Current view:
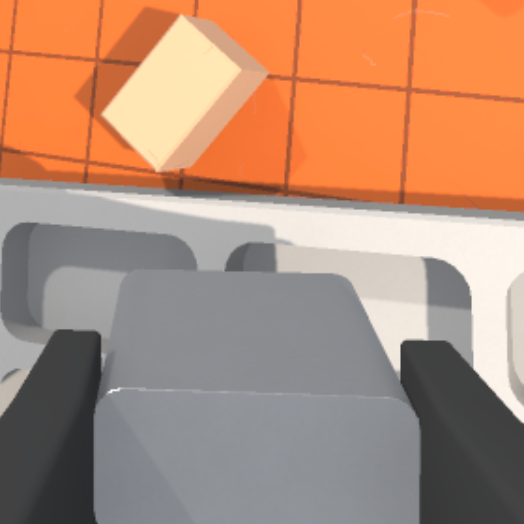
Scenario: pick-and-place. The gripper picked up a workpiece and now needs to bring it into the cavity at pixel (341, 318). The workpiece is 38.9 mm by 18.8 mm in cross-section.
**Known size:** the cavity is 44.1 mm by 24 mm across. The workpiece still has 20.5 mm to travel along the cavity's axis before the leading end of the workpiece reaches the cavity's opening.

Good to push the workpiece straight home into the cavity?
No. Swing the workpiece's tail end 21° to the left and 9° toward the top of the picture, pivoting on its leading end. Shift the workpiece 12.7 mm to the right. Then push it straight in.

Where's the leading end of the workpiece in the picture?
(236, 327)

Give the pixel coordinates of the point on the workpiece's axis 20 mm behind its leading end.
(243, 379)

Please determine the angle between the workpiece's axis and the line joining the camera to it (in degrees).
21

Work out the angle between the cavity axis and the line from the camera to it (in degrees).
17

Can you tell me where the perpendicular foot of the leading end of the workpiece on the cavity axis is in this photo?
(312, 343)

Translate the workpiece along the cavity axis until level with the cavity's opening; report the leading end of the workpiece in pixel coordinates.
(272, 305)

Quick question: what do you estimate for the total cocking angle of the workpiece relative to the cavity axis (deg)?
23
